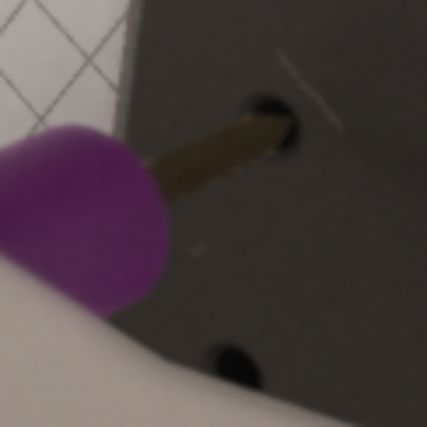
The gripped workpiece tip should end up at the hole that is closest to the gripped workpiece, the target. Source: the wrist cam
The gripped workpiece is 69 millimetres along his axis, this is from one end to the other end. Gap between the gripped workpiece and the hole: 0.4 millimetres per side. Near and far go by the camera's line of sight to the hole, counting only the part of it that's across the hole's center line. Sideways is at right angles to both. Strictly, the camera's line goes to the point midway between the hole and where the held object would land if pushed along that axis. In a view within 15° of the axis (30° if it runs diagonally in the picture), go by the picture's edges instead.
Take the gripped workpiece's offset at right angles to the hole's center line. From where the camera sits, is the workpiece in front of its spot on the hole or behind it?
in front
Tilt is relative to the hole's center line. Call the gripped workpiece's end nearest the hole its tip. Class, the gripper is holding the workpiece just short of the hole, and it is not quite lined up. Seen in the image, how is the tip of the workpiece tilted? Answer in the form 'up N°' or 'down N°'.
up 2°
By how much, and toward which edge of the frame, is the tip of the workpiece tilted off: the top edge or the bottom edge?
2° toward the top edge
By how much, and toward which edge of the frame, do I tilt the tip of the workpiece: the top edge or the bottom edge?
2° toward the bottom edge
